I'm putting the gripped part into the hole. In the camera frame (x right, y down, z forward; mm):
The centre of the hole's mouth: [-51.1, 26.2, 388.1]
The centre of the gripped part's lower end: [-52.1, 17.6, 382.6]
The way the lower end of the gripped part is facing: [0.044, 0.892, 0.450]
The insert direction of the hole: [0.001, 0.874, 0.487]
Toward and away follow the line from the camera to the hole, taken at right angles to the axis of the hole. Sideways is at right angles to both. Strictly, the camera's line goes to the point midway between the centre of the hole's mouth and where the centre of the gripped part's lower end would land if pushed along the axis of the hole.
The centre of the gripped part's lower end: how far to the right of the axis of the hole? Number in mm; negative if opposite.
-1.0
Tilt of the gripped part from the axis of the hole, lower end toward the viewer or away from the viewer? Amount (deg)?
Toward, 3 deg
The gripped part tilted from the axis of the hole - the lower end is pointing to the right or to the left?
Right
